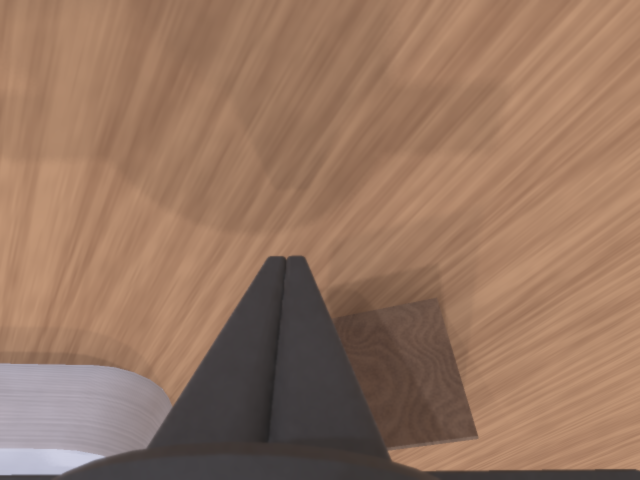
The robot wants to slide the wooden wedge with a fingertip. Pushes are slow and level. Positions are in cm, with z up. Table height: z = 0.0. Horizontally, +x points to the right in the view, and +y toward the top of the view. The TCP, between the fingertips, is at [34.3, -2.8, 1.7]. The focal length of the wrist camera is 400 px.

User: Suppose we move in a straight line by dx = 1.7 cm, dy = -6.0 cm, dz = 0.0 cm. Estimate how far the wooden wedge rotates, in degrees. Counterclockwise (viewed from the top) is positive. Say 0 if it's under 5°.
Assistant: 10
